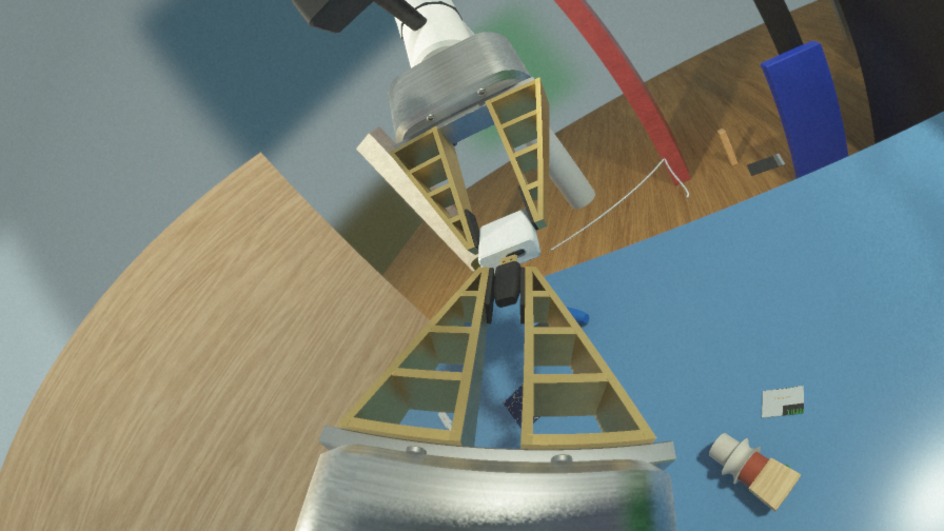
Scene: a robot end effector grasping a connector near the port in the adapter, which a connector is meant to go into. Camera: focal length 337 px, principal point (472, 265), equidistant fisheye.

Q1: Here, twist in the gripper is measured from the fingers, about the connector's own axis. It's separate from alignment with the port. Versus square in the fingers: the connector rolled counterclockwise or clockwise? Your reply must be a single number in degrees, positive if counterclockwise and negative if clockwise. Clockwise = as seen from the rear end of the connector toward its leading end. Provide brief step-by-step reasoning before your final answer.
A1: Across its leading end, its midline runs from (500, 260) to (517, 255)
Square in the fingers, that would run from (499, 258) to (517, 258)
So it's rolled about 20° counterclockwise
Answer: 20

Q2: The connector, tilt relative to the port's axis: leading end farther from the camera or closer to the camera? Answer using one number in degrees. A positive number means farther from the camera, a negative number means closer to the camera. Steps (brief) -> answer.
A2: Leading end at (508, 258)
20 mm back along its center line: (507, 287)
If it were straight, that would be at (510, 285)
The difference has a component of 2.1 px farther from the camera
At about 1.9 px/mm, that's 2.1 / 1.9 = 1.1 mm
Its rear end leans asin(1.1 / 20) = 3° that way, so its leading end points closer to the camera
Answer: -3

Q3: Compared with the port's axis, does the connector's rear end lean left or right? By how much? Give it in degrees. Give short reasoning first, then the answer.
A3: Leading end at (508, 258)
20 mm back along its center line: (507, 287)
If it were straight, that would be at (510, 285)
The difference has a component of 3.7 px left
At about 2.42 px/mm, that's 3.7 / 2.42 = 1.5 mm
Its rear end leans asin(1.5 / 20) = 4° that way, so its leading end points right
Answer: Left, 4°

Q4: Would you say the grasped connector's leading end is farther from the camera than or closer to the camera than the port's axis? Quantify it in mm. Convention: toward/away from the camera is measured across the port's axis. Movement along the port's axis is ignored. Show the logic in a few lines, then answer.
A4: Leading end at (508, 258), port at (516, 254)
Gap along the axis ≈ 1.5 mm
Pushed straight in, it lands at (508, 256)
Its miss has a component of 1.4 px farther from the camera
Scale that way ≈ 1.81 px/mm
Offset = 1.4 / 1.81 = 0.8 mm
Answer: Farther, 0.8 mm

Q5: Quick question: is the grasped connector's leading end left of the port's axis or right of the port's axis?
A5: Left

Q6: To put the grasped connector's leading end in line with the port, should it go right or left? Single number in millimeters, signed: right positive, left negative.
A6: 3.4

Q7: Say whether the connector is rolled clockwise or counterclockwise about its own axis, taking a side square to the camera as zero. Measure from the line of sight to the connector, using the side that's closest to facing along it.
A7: Counterclockwise

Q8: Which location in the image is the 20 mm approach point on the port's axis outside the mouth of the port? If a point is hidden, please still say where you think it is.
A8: (518, 280)

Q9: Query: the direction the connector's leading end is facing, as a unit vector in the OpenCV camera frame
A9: [0.12, -0.62, 0.78]
